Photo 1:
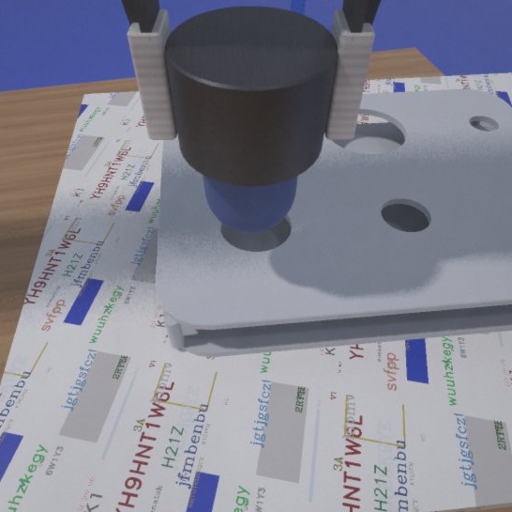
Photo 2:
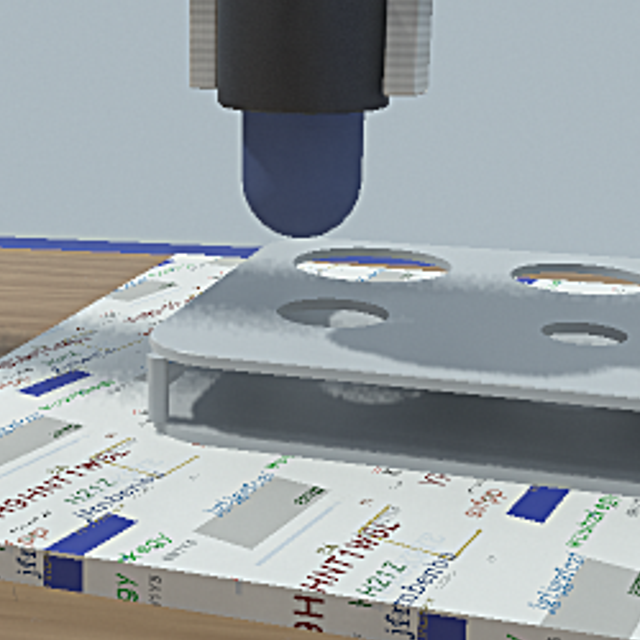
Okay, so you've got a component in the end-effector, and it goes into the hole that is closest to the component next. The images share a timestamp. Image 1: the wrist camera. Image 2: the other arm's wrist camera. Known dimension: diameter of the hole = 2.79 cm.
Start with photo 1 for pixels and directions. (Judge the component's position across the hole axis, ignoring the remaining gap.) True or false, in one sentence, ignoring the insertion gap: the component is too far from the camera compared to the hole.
False, it is not too far from the camera.
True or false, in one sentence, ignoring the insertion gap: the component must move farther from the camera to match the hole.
True, it must move farther from the camera.
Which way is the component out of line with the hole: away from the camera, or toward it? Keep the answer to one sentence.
It is out of line toward the camera.
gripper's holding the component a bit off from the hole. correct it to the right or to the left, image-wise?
to the right
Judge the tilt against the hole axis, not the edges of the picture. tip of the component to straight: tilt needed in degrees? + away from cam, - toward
-2°
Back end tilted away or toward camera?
toward
